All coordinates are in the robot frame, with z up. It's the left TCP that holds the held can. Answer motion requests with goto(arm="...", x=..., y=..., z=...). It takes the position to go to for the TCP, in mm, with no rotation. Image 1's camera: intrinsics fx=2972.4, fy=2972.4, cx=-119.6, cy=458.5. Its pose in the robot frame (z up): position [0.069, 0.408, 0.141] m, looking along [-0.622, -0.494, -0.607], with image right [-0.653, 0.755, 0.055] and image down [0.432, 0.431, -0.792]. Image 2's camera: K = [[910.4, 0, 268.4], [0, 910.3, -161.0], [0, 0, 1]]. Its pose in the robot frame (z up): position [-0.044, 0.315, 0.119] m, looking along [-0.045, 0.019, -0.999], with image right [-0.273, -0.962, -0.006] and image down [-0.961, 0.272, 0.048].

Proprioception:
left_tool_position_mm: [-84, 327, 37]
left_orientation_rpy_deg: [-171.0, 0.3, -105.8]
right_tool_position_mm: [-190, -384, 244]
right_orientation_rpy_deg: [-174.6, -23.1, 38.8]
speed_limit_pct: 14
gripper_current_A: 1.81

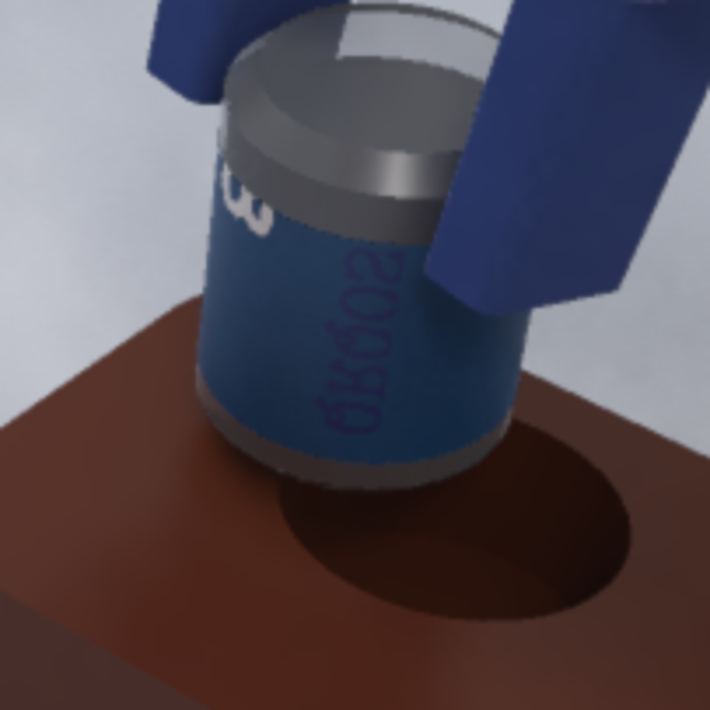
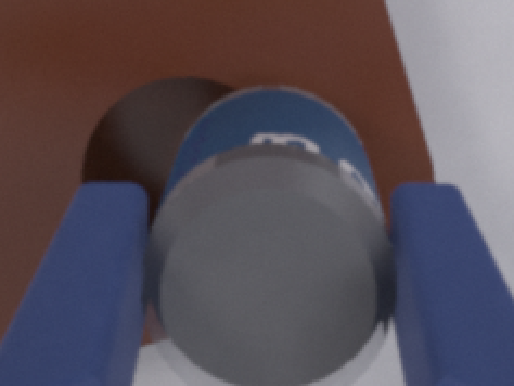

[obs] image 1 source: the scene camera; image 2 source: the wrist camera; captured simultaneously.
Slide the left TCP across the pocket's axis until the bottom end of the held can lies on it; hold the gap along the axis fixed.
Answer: goto(arm="left", x=-82, y=337, z=37)
